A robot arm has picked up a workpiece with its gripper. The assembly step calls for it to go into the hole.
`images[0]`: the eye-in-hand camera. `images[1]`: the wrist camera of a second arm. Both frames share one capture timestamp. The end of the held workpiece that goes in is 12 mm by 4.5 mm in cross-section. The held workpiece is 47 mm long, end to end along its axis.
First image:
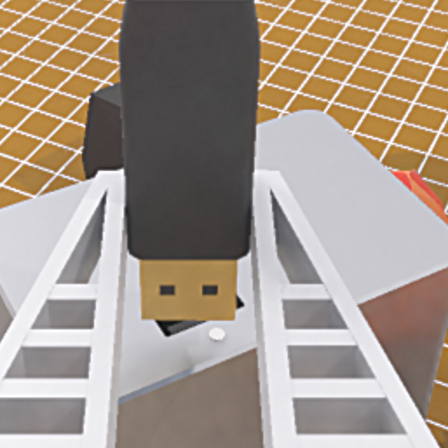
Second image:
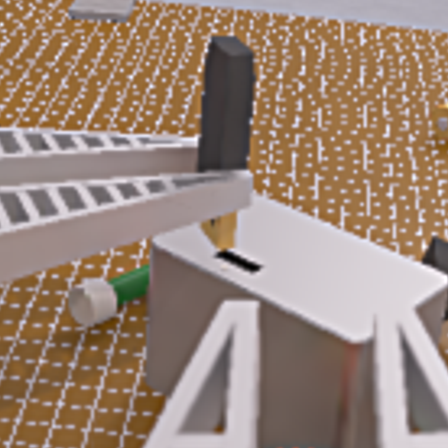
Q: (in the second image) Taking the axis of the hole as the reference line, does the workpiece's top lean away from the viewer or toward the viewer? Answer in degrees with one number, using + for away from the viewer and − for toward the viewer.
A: 0
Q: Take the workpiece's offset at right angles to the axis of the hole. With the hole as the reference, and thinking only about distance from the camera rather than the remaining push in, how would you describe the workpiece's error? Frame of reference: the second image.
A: Closer to the camera than the target
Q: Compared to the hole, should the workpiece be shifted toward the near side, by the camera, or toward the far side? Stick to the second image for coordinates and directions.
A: Toward the far side, 1 mm.
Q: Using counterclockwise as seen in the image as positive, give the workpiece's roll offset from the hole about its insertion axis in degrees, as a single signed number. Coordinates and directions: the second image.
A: -28
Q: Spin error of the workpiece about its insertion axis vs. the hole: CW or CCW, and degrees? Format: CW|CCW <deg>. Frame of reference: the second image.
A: CW 28
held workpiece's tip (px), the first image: (188,308)
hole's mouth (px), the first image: (198,309)
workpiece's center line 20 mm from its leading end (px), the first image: (188,190)
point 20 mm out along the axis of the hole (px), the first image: (199,199)
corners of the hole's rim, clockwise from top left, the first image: (149,313), (228,283), (246,305), (166,338)
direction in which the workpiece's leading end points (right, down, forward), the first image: [0.00, 0.79, 0.62]
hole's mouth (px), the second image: (238,261)
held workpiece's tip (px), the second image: (216,238)
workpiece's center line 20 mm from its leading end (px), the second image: (222,159)
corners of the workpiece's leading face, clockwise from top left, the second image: (198,227), (216,225), (235,248), (217,251)
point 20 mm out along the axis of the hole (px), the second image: (245,184)
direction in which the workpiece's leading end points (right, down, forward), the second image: [-0.10, 0.87, 0.48]
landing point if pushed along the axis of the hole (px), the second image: (214,261)
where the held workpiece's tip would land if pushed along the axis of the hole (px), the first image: (188,340)
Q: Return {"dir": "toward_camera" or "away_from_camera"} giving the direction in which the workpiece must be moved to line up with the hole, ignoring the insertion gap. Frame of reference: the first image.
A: {"dir": "away_from_camera"}
